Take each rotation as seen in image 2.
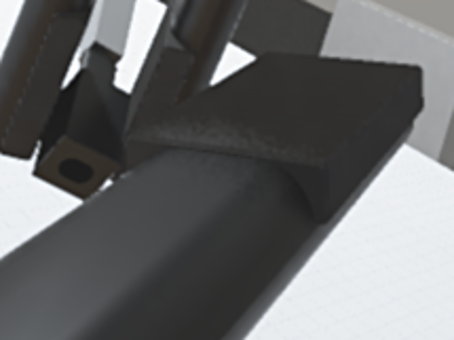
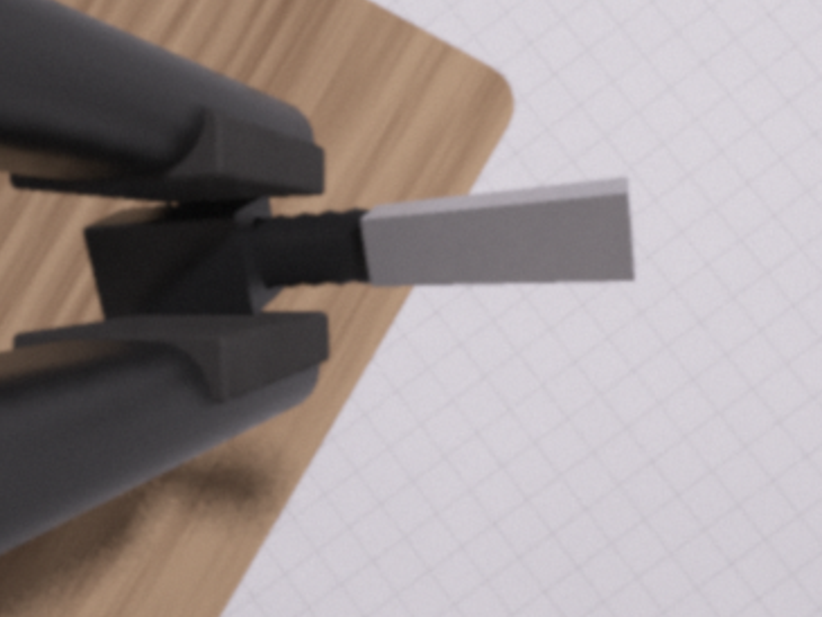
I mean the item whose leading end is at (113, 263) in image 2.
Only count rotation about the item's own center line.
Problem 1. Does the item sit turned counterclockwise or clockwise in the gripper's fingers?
counterclockwise

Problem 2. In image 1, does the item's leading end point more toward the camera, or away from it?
toward
